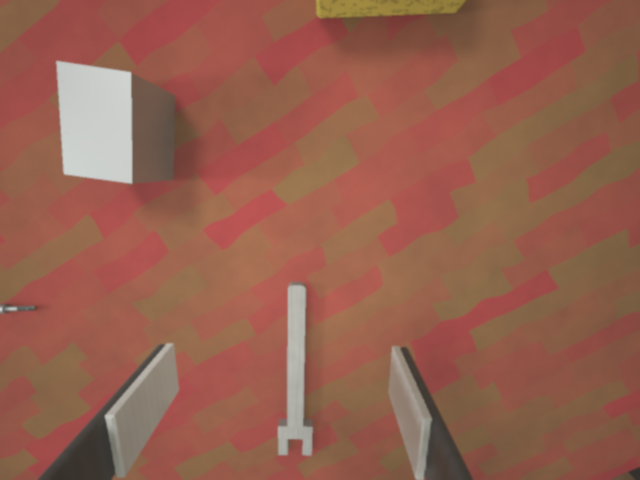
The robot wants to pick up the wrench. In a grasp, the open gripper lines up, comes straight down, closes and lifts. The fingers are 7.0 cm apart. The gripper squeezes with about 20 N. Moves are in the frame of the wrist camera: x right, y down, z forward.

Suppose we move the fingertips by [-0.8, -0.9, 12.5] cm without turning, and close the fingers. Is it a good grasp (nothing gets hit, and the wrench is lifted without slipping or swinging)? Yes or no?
Yes

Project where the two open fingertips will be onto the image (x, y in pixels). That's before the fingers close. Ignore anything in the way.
[247, 282] and [340, 284]
